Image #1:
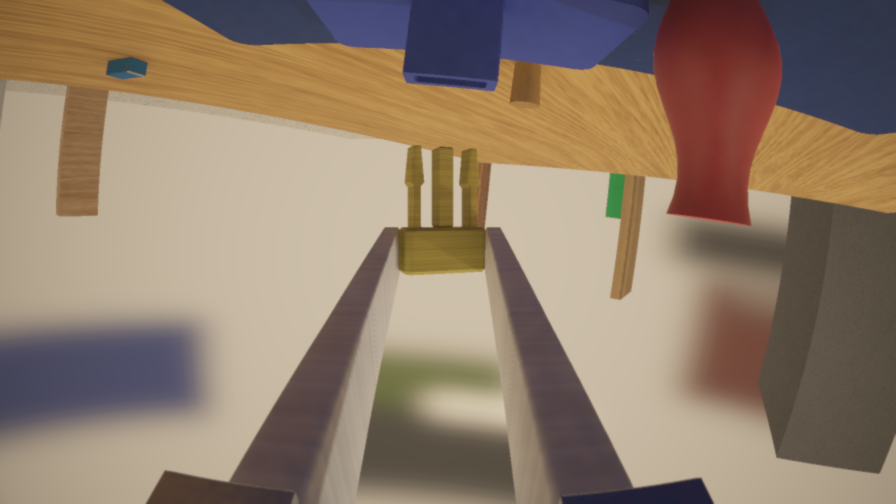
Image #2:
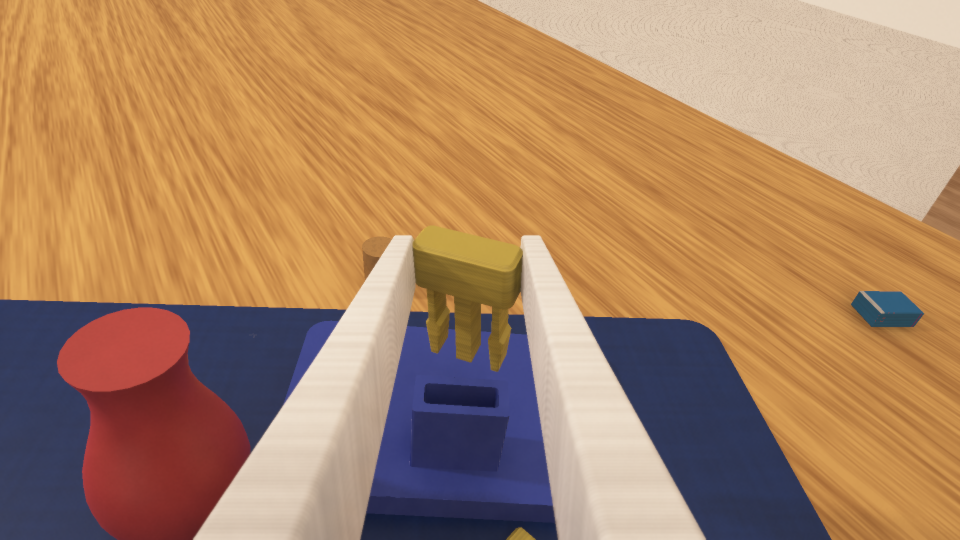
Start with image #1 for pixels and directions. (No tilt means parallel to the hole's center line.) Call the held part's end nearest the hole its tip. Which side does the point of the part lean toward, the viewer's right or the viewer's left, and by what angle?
The viewer's left, 6°
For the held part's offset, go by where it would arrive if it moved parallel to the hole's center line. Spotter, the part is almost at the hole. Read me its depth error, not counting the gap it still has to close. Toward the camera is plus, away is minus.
+3 mm
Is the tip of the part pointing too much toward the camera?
No
